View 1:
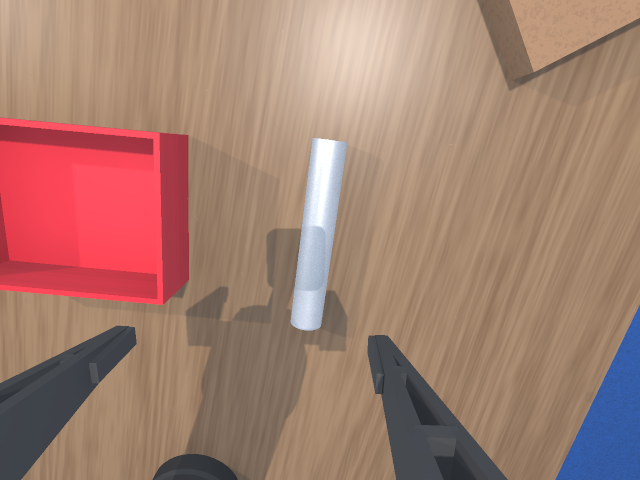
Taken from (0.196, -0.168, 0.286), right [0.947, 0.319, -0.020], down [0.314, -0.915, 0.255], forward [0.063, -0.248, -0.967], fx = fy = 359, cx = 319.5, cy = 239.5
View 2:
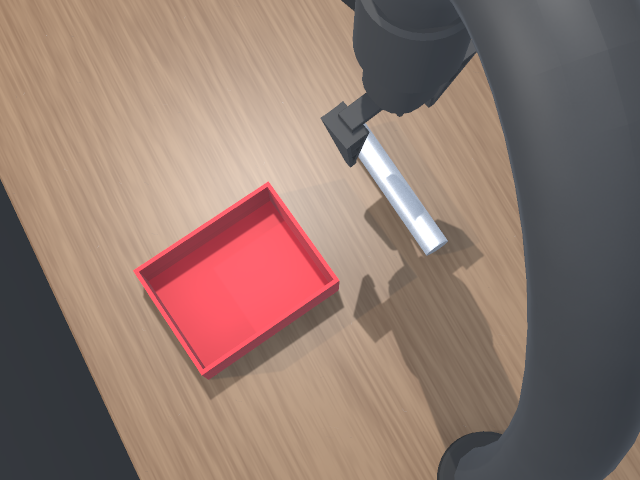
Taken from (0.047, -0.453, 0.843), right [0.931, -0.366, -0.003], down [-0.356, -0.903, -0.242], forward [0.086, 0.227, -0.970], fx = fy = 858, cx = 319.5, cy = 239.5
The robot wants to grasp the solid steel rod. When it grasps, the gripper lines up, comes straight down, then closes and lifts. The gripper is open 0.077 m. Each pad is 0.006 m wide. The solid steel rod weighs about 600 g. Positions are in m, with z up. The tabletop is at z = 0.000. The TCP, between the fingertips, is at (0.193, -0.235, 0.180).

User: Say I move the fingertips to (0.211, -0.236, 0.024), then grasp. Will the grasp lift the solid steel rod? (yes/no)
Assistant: no
